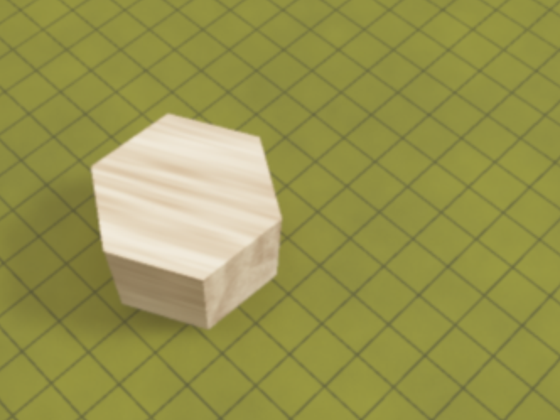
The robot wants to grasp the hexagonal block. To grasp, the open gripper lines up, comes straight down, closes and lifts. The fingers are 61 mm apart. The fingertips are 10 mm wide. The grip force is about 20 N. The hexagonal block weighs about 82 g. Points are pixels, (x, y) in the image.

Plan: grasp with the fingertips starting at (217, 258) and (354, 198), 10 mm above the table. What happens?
A finger hits the hexagonal block on the way in.
